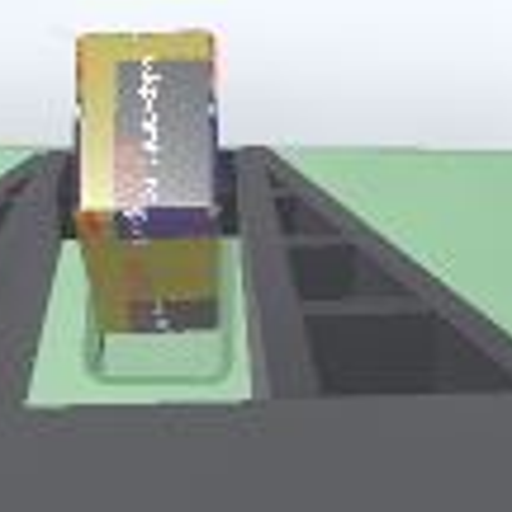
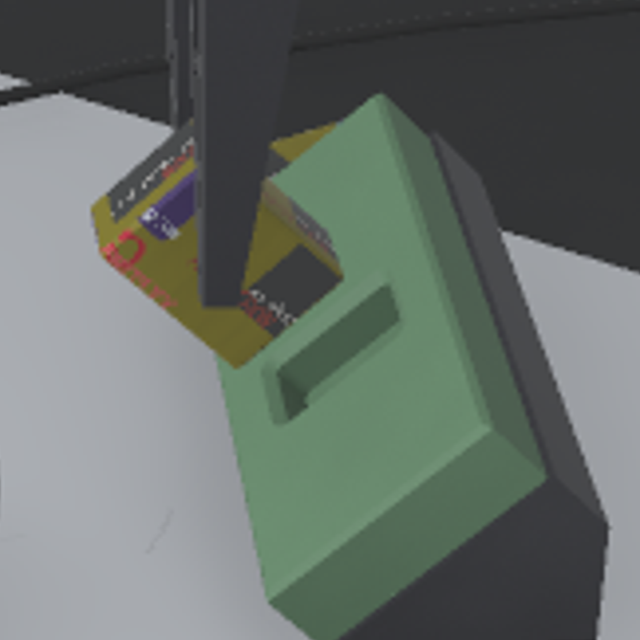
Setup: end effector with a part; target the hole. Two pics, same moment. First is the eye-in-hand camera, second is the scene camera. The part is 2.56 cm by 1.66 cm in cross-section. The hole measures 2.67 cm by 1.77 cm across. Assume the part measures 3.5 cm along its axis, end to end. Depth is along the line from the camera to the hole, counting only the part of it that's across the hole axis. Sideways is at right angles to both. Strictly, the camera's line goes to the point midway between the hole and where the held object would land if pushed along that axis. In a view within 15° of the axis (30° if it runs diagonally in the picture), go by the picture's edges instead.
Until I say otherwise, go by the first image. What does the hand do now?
It's lined up and straight, so guide it straight in.
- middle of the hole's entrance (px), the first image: (160, 286)
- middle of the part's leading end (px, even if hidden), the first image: (158, 250)
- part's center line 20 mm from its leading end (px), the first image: (151, 181)
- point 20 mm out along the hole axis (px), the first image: (156, 227)
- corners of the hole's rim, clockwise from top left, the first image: (104, 206), (221, 207), (220, 372), (96, 371)
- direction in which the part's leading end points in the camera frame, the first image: [0.00, 0.47, 0.88]
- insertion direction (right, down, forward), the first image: [-0.01, 0.45, 0.89]
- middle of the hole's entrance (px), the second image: (332, 346)
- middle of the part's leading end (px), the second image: (284, 302)
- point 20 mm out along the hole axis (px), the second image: (257, 279)
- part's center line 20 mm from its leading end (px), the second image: (207, 235)
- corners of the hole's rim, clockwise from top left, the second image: (268, 363), (381, 273), (398, 328), (281, 420)
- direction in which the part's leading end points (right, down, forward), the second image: [0.66, 0.59, 0.47]
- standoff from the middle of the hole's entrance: 13.1 mm
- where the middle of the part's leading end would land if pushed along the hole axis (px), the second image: (332, 345)
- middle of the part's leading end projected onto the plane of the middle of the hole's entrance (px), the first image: (160, 288)
